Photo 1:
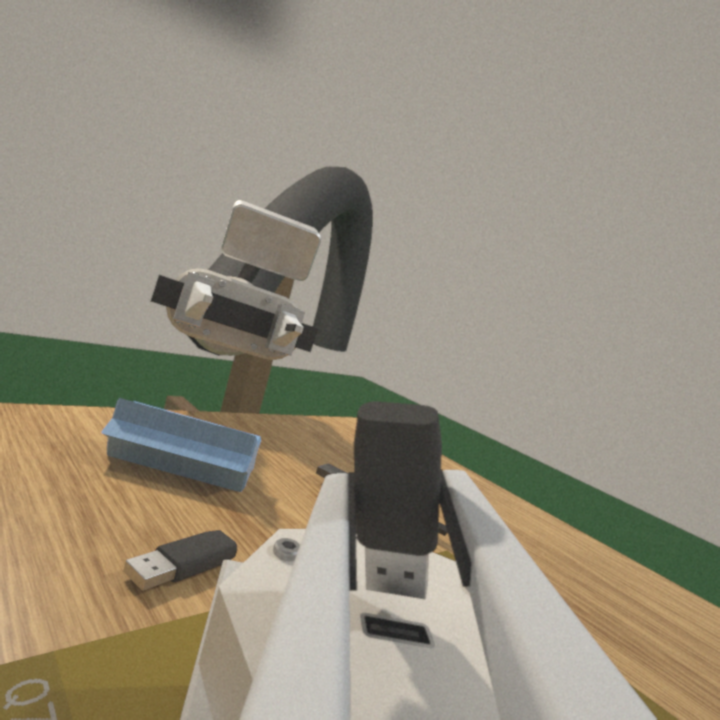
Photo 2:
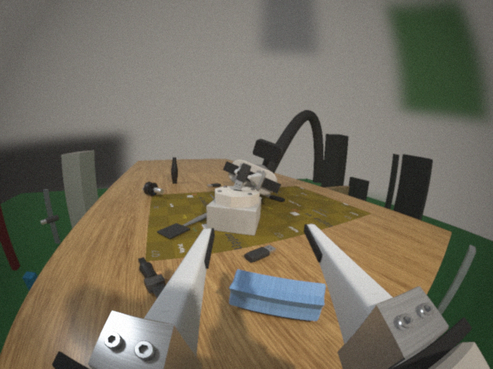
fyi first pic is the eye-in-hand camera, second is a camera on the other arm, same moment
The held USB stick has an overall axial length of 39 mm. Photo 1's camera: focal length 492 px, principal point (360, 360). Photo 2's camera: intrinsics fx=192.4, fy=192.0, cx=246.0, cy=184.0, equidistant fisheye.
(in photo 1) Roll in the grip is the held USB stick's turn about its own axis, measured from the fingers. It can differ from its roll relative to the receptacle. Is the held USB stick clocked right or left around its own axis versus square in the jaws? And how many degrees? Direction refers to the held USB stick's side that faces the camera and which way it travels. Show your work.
Across its tip, its midline runs from (367, 582) to (427, 591)
Square in the fingers, that would run from (366, 587) to (427, 585)
So it's rolled about 14° left
Answer: 14° left
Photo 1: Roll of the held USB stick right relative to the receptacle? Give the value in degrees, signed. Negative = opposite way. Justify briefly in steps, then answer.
Across its tip, its midline runs from (367, 582) to (427, 591)
Matched to the receptacle, that would run from (367, 589) to (426, 584)
So it's rolled about 18° left
Answer: -18
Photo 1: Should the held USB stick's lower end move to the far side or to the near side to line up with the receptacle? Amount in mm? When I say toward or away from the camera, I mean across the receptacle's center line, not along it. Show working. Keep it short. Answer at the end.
Photo 1: tip at (397, 586), receptacle at (397, 630)
Photo 2: tip at (237, 188), receptacle at (237, 190)
Let g be the gap along the axis, d the offset away from photo 1's camera, and s the offset to the right in photo 1
s ≈ -2.5 mm
In photo 1 it looks 7.1 mm out along the axis: 0.83 g + 0.55 d + 0.01 s = 7.1
In photo 2 it looks 3.2 mm out along the axis: 0.97 g - 0.2 d + 0.14 s = 3.2
Solving: g = 4.8 mm, d = 5.7 mm
Answer: 5.7 mm to the near side
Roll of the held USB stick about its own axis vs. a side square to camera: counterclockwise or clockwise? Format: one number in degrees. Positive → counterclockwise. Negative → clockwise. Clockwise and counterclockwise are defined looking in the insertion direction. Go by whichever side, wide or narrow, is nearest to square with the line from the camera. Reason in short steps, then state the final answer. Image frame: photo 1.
Across its tip, its midline runs from (367, 582) to (427, 591)
Square to the camera, that would run from (367, 585) to (427, 588)
So it's rolled about 9° clockwise
Answer: -9
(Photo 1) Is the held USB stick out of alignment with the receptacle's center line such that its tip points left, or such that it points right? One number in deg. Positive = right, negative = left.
13
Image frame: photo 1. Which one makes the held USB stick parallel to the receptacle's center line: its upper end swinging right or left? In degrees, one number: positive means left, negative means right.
-13
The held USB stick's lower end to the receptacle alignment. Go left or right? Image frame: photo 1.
right
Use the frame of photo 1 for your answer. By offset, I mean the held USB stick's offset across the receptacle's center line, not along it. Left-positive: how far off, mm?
2.5 mm
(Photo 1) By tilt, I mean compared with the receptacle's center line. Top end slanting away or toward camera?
toward
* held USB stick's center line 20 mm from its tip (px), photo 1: (397, 503)
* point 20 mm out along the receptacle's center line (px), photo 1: (428, 534)
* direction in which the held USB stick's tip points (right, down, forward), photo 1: [0.02, 0.93, 0.36]
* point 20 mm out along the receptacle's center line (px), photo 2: (238, 177)
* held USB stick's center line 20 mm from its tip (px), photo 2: (242, 175)
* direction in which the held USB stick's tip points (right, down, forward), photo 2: [-0.39, 0.92, 0.07]
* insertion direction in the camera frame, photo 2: [-0.05, 0.98, 0.21]
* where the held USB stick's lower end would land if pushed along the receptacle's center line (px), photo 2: (237, 191)
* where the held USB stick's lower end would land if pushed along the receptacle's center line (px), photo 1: (390, 608)
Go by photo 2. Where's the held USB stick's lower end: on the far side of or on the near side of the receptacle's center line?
near side
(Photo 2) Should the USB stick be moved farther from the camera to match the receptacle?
Yes
